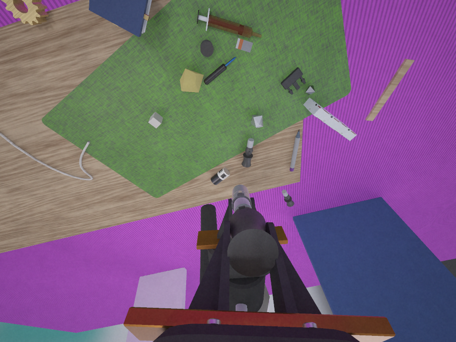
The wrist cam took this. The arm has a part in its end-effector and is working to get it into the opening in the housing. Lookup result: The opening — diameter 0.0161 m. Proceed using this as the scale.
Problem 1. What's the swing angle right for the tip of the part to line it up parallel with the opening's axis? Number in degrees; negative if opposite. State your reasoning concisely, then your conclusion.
Tip at x=241, y=204
50 mm back along its center line: x=247, y=229
If it were straight, that would be at x=244, y=230
The difference has a component of 3.0 px right
At about 1.57 px/mm, that's 3.0 / 1.57 = 1.9 mm
Its rear end leans asin(1.9 / 50) = 2° that way, so its tip points left
Answer: +2
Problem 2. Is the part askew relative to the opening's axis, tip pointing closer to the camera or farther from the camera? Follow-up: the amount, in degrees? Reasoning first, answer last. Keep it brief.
Tip at x=241, y=204
50 mm back along its center line: x=247, y=229
If it were straight, that would be at x=244, y=230
The difference has a component of 0.5 px closer to the camera
At about 1.48 px/mm, that's 0.5 / 1.48 = 0.3 mm
Its rear end leans asin(0.3 / 50) = 0° that way
Answer: 0 deg
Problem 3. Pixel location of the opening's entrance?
x=241, y=205
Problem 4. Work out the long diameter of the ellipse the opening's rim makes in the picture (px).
17 px
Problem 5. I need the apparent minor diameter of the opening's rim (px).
16 px
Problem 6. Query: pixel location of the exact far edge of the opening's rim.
x=242, y=213
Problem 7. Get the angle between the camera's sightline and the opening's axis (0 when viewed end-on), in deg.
19 deg
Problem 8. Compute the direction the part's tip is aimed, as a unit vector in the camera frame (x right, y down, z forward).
[0.00, -0.14, 0.99]
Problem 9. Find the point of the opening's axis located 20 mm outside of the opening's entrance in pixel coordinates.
x=242, y=212
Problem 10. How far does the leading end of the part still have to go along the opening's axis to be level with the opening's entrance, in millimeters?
Hard to tell at this size: probably 0 to 18 mm. A closer look would settle it.
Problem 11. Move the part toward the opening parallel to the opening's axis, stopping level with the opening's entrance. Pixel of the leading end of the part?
x=241, y=202
